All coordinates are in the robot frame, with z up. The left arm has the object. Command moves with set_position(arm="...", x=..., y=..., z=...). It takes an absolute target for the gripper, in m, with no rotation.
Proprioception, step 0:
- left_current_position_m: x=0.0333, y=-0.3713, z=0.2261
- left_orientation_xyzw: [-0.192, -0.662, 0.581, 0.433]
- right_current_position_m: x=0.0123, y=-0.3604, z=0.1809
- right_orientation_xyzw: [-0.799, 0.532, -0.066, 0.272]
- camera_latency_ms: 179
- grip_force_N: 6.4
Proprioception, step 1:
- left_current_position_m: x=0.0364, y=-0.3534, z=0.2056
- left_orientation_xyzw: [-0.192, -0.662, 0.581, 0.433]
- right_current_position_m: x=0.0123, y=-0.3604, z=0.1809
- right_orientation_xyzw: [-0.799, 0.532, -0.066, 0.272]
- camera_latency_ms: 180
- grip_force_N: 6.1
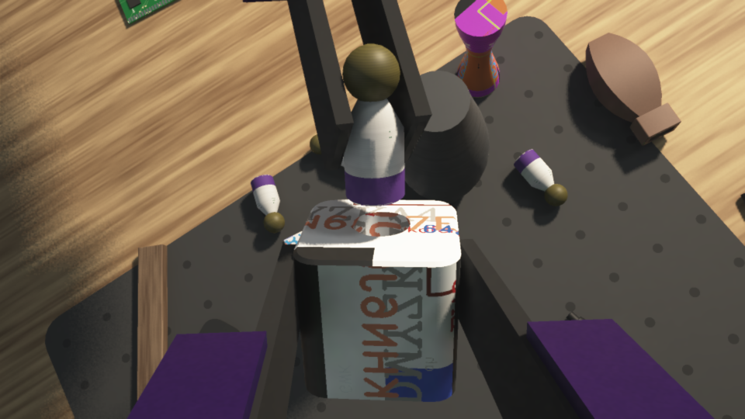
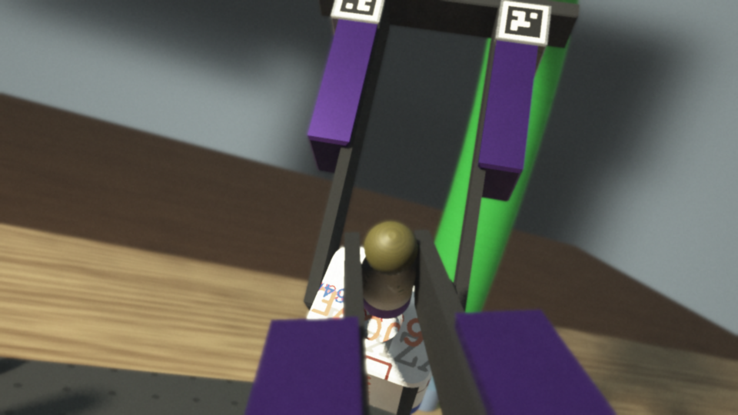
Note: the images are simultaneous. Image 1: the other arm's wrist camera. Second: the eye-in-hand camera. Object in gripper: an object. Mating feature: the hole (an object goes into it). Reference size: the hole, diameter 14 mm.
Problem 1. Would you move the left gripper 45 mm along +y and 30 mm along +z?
set_position(arm="left", x=0.0364, y=-0.3084, z=0.2356)
